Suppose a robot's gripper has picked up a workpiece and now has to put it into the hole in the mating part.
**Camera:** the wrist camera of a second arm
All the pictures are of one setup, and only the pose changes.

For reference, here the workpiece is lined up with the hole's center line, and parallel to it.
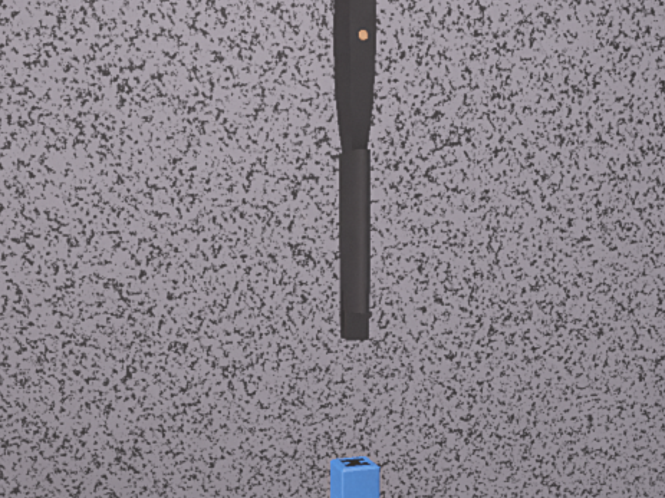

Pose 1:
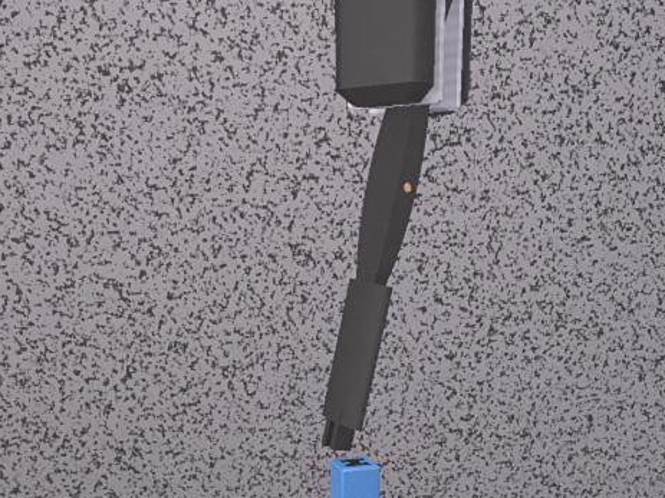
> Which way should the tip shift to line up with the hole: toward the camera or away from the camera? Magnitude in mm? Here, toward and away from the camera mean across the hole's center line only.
Toward, 2 mm
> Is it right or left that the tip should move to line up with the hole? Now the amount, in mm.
Right, 3 mm
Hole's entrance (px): (354, 462)
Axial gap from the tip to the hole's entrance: 2 mm
